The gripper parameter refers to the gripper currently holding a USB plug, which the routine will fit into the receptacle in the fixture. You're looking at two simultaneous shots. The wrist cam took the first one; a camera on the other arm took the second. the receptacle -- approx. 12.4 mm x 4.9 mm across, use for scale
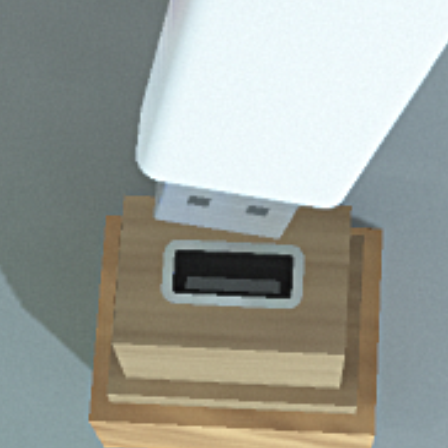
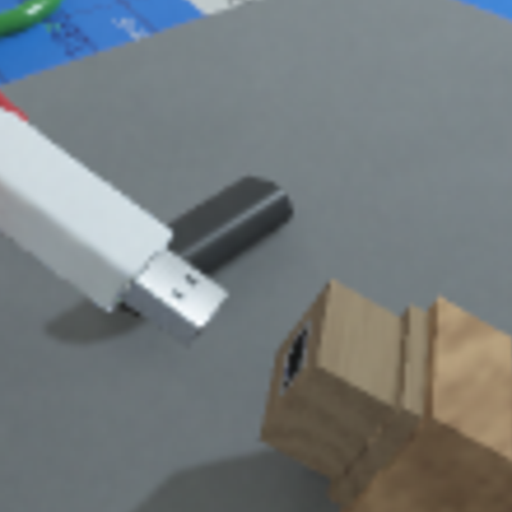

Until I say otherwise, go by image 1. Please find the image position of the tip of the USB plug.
(218, 207)
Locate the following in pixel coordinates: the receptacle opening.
(233, 274)
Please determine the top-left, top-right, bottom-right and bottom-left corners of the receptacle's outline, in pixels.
(174, 248), (294, 254), (291, 299), (171, 293)
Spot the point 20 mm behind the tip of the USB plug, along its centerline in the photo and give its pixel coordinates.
(263, 108)
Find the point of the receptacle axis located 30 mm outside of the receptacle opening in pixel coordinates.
(220, 147)
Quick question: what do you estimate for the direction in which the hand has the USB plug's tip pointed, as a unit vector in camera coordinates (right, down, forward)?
[-0.22, 0.21, 0.95]
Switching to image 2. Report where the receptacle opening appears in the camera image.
(295, 357)
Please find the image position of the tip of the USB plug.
(209, 320)
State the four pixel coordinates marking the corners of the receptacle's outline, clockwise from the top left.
(308, 323), (300, 369), (283, 391), (291, 345)
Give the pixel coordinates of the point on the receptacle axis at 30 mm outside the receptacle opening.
(120, 255)
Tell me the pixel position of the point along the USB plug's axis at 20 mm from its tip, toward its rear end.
(98, 240)
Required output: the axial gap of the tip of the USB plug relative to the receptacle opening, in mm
13.9
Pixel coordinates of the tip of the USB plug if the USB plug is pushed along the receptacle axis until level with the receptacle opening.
(290, 367)
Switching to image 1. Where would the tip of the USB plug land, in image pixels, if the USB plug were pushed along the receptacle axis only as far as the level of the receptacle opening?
(225, 260)
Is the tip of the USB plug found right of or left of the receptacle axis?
left
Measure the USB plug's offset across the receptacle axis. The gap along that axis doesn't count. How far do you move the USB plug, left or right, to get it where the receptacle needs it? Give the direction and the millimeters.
0.7 mm right
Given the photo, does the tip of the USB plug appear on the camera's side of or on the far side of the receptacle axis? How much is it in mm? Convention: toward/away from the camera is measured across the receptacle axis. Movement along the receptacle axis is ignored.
1.6 mm to the far side
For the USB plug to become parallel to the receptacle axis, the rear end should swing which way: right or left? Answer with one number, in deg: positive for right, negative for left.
-13
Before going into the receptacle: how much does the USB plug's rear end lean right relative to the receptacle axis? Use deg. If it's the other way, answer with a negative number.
13
